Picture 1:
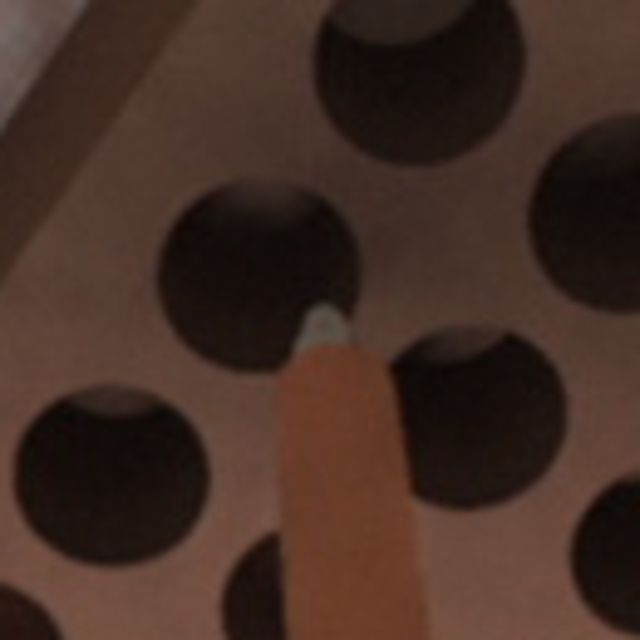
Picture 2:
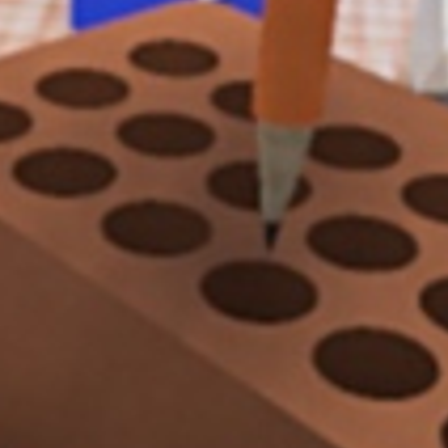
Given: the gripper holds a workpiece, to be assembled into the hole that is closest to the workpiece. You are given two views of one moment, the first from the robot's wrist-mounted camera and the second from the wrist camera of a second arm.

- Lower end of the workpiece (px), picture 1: (321,297)
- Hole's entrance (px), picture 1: (259,278)
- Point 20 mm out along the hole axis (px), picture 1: (266,384)
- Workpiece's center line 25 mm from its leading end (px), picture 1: (337,437)
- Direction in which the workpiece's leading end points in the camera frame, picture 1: [-0.02, -0.55, 0.83]
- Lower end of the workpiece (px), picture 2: (269,249)
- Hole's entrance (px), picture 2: (259,290)
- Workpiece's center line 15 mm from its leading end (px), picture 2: (283,142)
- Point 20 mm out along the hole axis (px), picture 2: (277,147)
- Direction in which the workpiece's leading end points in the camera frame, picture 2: [-0.03, 0.78, 0.63]
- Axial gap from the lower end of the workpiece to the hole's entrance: 4 mm
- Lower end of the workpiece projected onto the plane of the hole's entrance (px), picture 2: (265,273)
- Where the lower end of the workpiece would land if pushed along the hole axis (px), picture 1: (319,279)

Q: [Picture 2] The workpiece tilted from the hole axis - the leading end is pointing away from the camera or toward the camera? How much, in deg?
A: 0°

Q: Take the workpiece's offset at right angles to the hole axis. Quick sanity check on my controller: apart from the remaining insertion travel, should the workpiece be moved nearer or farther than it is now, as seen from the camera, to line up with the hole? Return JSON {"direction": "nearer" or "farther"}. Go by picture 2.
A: {"direction": "nearer"}

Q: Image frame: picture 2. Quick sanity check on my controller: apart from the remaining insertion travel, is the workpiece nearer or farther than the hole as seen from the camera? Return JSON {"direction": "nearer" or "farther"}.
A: {"direction": "farther"}

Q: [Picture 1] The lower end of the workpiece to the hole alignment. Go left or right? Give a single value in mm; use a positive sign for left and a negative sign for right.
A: 4

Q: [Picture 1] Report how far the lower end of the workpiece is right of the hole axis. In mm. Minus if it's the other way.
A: 4
